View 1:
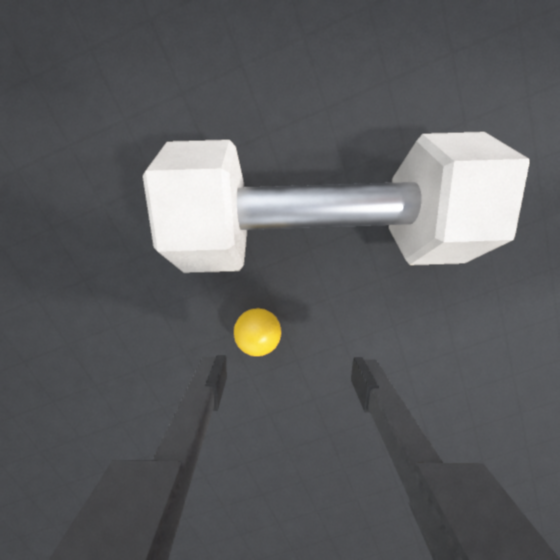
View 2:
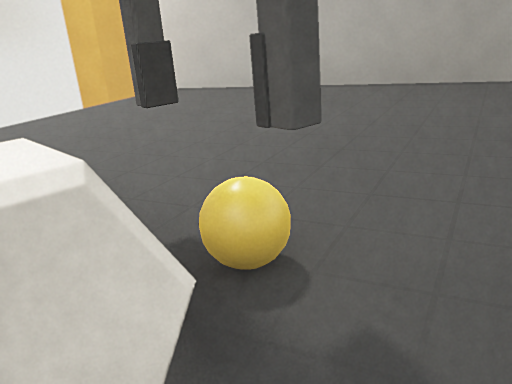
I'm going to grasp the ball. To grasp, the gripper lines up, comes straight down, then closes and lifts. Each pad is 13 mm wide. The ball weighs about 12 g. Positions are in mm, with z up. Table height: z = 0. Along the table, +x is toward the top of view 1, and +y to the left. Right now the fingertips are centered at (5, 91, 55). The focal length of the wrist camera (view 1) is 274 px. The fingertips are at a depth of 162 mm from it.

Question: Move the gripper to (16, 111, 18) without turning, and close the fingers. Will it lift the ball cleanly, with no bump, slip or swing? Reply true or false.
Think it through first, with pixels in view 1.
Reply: Open fingertips: (206, 323) and (311, 325)
Their height above the table: 18 mm
Way in: clear.
The fingers overlap it by 16 mm from their tips.
Width at the pads: 32 mm
Once gripped, the pads press on it about 10° from head-on.
Weight: about 12 g
Center of mass: (257, 331), 6 mm horizontally from the middle of where it's gripped
The pads can hold that.
Answer: true

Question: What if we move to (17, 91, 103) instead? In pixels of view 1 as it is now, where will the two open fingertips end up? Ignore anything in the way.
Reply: (204, 408) and (384, 410)

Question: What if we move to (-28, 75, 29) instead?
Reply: (257, 386) and (360, 387)

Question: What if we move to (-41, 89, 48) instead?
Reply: (235, 422) and (347, 423)
